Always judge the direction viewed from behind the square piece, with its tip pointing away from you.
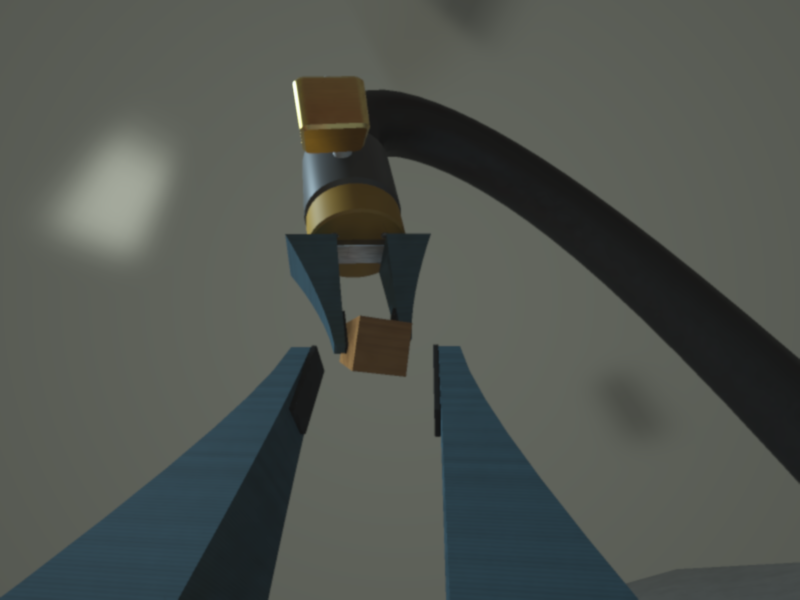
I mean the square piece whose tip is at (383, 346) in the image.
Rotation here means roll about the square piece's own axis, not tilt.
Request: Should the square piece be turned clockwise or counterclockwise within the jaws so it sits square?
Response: clockwise
